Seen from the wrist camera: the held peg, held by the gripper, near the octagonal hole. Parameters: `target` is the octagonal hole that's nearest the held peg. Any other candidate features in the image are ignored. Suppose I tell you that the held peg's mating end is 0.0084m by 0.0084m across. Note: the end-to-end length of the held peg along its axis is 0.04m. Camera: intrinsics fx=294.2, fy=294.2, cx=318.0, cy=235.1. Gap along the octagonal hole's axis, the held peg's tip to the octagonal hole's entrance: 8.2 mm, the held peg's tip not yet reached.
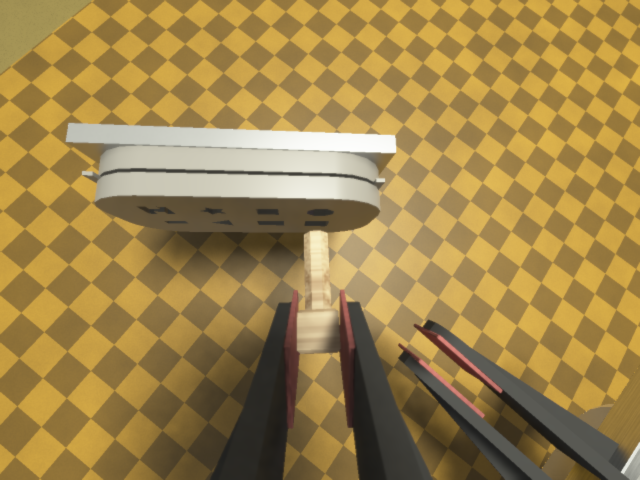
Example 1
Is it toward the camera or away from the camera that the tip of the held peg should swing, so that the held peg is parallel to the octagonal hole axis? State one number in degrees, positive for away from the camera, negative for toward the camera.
-11.7

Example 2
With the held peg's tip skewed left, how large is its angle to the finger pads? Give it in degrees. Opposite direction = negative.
1.5

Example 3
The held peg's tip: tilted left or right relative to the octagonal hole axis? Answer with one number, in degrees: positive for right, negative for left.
-1.5

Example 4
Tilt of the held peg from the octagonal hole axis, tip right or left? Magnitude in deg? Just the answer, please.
Left, 1.5 deg

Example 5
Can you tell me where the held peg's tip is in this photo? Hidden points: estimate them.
(315, 234)

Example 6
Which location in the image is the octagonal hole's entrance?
(320, 212)

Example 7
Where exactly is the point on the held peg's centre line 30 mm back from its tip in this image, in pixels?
(318, 320)

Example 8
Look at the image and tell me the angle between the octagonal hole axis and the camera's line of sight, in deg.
74.9 deg

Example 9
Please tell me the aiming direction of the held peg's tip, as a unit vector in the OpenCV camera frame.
[-0.04, -0.92, 0.38]

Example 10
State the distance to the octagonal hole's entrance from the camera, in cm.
10.8 cm

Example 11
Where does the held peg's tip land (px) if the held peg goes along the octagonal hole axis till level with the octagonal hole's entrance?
(315, 212)
